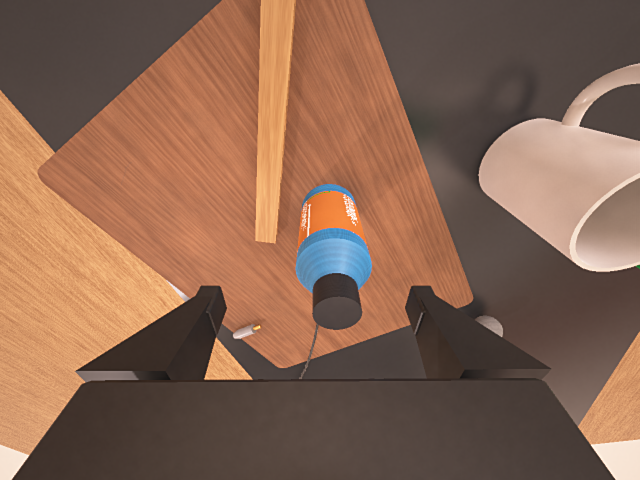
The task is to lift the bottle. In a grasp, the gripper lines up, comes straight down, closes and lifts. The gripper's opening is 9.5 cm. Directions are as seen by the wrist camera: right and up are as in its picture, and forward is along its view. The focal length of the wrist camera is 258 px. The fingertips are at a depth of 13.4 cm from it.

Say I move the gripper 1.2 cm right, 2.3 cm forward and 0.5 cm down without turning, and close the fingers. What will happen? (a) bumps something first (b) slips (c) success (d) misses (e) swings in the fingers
c

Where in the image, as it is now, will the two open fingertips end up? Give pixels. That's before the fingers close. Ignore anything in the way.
(258, 296) and (414, 296)
